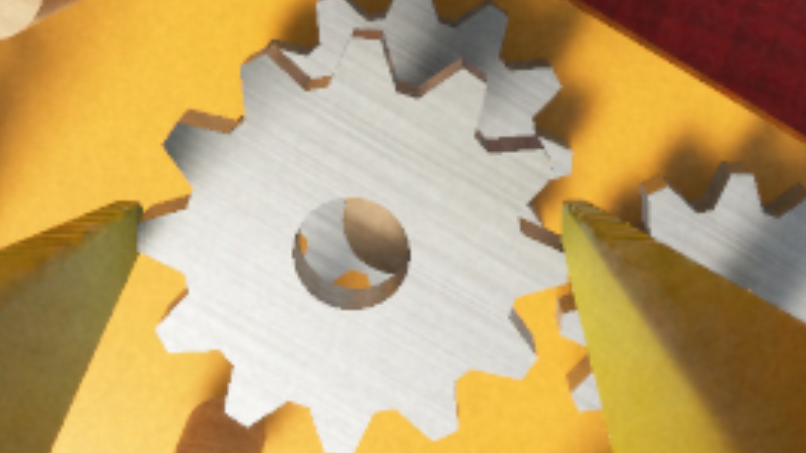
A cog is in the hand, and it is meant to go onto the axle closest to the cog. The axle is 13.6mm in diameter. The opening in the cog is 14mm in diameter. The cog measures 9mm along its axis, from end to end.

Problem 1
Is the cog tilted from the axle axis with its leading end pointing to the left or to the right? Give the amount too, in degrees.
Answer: 0.4° right
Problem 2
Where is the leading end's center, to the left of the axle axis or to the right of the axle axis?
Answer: left
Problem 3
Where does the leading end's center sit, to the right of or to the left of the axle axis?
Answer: left
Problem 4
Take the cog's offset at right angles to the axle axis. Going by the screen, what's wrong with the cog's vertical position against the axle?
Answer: It's low
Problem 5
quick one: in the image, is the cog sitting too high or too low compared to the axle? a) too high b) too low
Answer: b
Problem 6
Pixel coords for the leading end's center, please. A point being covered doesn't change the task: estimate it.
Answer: (355, 234)
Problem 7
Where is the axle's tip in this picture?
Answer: (397, 221)
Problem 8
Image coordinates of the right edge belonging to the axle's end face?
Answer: (452, 221)
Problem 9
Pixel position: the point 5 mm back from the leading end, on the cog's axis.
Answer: (353, 245)
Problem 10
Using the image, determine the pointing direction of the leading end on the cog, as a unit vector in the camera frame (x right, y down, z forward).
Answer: [0.01, -0.15, 0.99]
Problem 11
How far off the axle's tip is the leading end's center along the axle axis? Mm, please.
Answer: Can't tell exactly from nearly end-on: roughly 0 to 11 mm. A side view would help.
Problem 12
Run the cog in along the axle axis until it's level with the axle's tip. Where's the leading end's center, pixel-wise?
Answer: (355, 234)
